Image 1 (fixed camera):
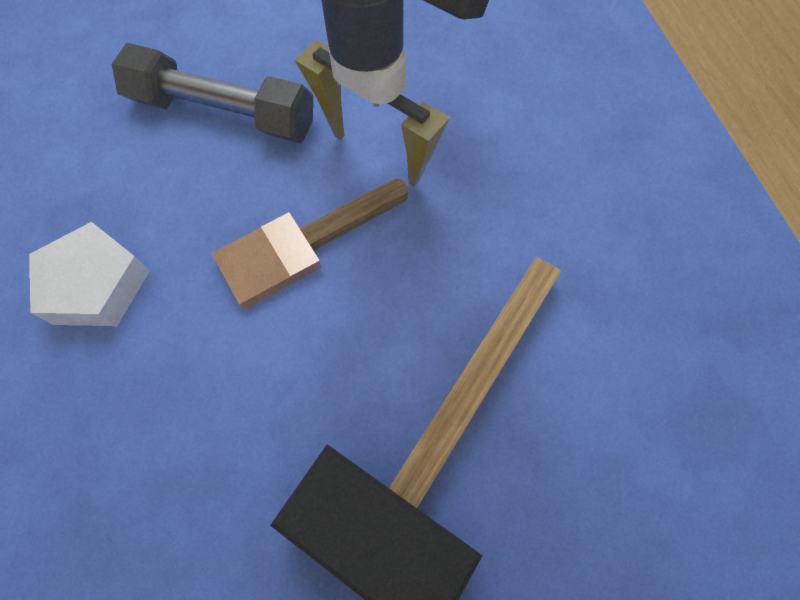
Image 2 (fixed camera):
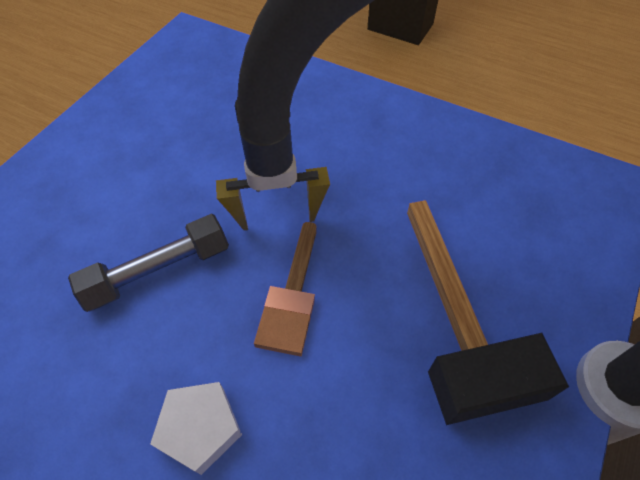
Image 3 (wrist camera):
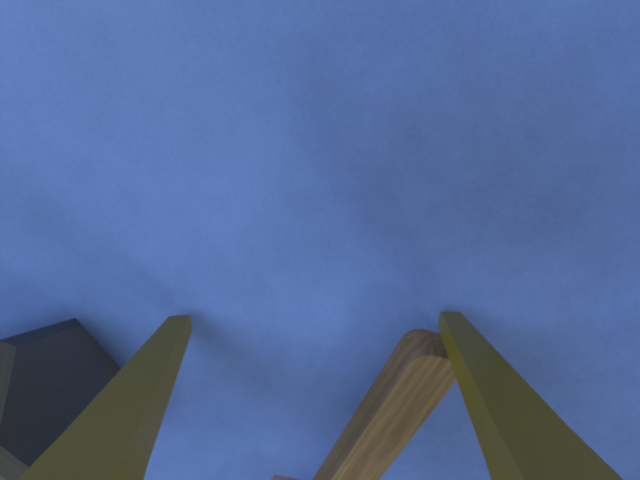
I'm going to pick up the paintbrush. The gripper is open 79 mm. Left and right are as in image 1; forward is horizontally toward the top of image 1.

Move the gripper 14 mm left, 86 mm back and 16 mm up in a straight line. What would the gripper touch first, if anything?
The paintbrush
